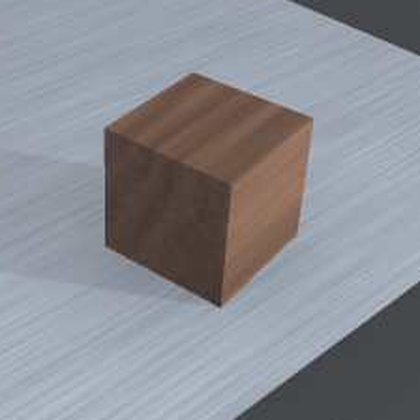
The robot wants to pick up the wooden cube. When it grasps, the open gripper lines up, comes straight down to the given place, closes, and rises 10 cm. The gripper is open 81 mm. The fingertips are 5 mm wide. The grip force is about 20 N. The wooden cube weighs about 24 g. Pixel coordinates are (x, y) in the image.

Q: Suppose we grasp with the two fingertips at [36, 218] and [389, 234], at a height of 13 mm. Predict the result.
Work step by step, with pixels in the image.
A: Way in: clear.
The fingers overlap it by 21 mm from their tips.
They meet a corner or a slope.
That's too steep for friction to hold.
Answer: It slips out as the fingers close.
